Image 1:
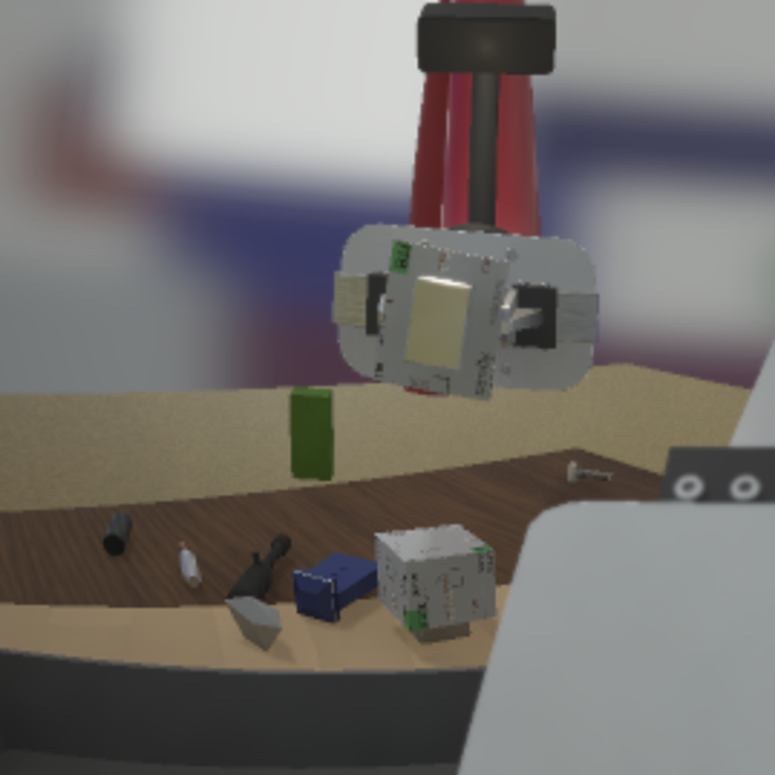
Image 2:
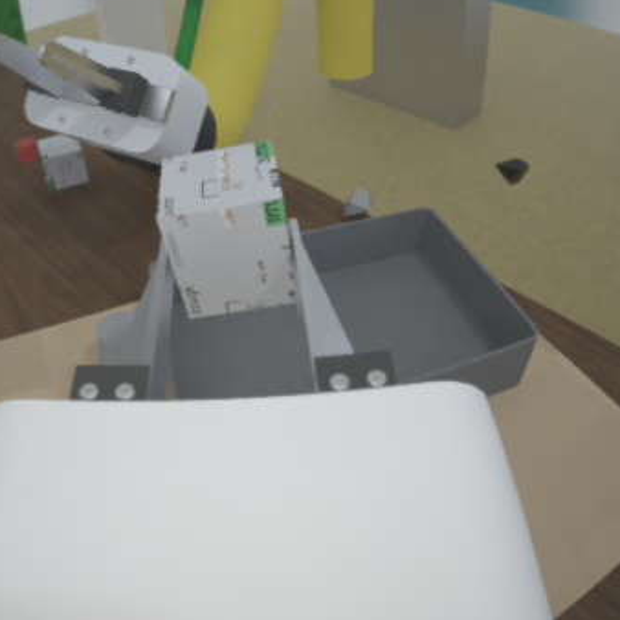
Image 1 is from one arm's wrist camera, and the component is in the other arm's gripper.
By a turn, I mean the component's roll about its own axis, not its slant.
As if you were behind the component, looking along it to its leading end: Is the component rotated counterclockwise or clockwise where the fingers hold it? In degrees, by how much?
6° counterclockwise
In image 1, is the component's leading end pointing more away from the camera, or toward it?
Toward
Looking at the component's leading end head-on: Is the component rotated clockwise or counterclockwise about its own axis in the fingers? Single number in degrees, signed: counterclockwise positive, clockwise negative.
-6
